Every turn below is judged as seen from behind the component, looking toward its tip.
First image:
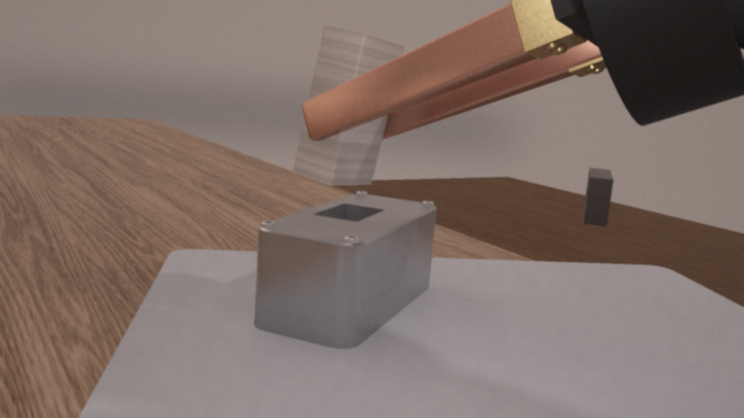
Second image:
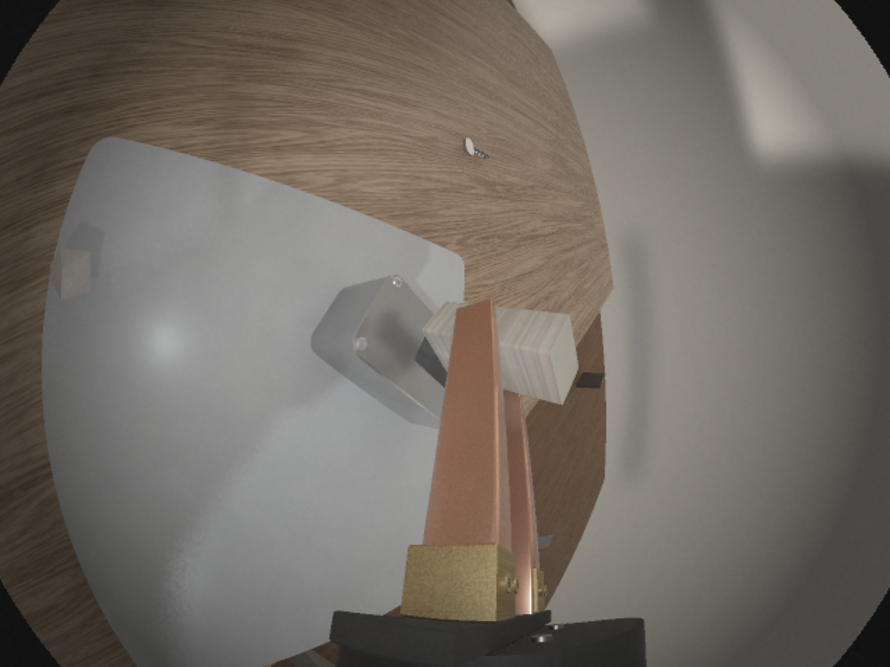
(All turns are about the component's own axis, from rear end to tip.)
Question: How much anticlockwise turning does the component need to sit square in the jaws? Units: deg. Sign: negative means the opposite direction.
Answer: 0
